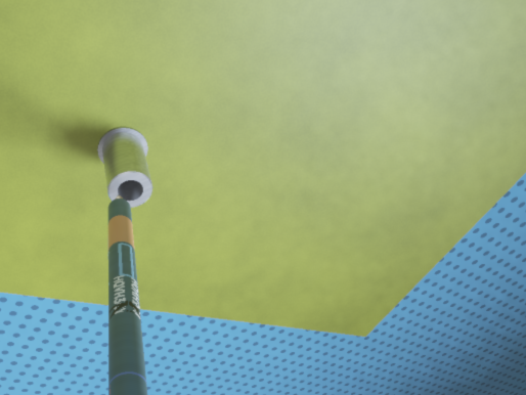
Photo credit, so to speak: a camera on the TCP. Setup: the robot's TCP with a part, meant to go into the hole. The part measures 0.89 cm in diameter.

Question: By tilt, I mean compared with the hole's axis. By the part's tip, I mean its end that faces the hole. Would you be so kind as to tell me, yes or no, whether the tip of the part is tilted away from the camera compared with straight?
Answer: Yes

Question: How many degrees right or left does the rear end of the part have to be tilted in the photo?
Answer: 2° right.

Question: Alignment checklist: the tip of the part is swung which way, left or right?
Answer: right

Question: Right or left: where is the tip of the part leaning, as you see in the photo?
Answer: right

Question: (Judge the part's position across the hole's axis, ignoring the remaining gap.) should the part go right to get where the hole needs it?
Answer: yes

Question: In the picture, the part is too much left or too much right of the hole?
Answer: Too much left
